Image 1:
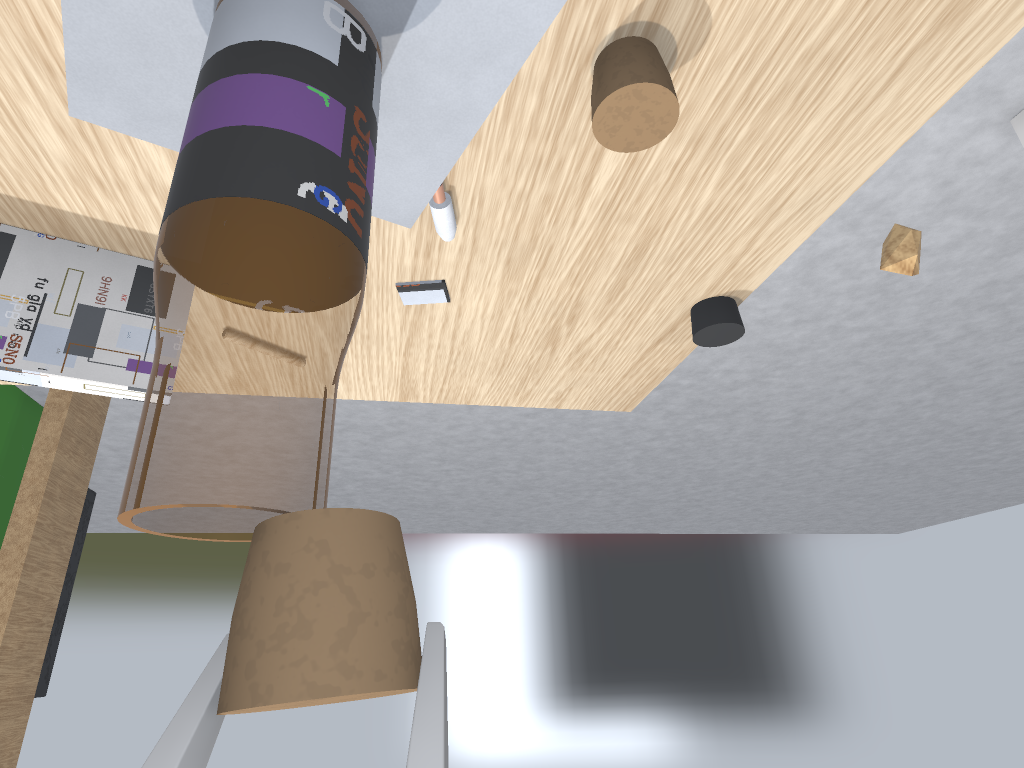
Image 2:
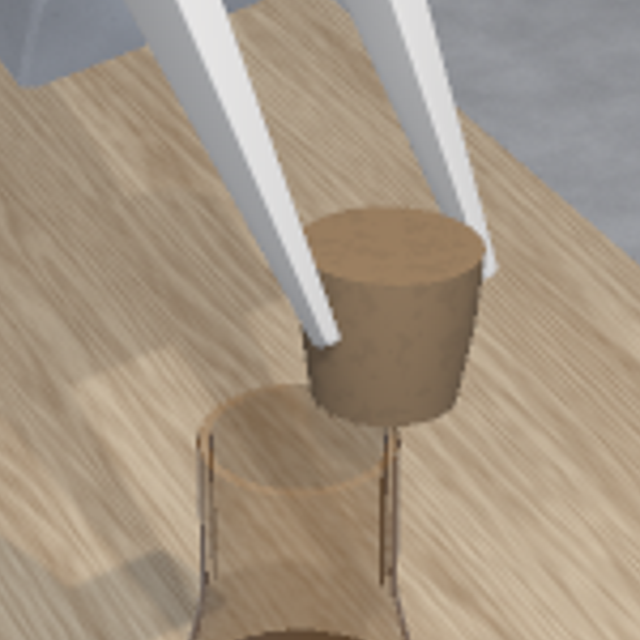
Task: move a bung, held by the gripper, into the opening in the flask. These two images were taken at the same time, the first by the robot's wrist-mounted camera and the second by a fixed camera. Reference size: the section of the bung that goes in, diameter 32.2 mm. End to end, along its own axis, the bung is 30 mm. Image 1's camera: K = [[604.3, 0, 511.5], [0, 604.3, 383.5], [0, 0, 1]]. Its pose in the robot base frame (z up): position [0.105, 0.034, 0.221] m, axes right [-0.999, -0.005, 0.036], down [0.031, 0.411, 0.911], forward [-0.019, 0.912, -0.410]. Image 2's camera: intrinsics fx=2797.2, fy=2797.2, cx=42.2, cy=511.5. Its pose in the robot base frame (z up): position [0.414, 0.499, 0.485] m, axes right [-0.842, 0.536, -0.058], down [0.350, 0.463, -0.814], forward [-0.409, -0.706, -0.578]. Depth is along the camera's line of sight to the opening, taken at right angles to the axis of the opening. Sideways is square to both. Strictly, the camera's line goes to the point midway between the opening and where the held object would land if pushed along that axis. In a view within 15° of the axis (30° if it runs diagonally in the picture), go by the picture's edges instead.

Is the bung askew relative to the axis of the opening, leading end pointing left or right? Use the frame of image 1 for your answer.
left

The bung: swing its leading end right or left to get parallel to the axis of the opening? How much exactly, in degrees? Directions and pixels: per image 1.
3° right

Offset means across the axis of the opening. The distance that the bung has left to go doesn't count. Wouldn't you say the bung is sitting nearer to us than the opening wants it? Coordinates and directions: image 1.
Yes

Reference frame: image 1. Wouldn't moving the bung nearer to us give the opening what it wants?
No

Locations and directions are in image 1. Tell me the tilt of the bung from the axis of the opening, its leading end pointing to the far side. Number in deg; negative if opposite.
5
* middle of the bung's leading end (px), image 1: (329, 529)
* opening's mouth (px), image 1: (227, 525)
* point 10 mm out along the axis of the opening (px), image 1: (218, 578)
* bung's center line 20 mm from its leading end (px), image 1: (327, 638)
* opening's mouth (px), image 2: (298, 438)
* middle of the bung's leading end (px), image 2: (383, 392)
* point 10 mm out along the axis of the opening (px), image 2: (297, 392)
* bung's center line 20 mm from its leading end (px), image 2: (388, 295)
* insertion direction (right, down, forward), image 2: [0.06, 0.81, 0.58]
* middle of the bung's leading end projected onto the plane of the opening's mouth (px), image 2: (383, 399)
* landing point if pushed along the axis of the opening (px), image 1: (330, 521)
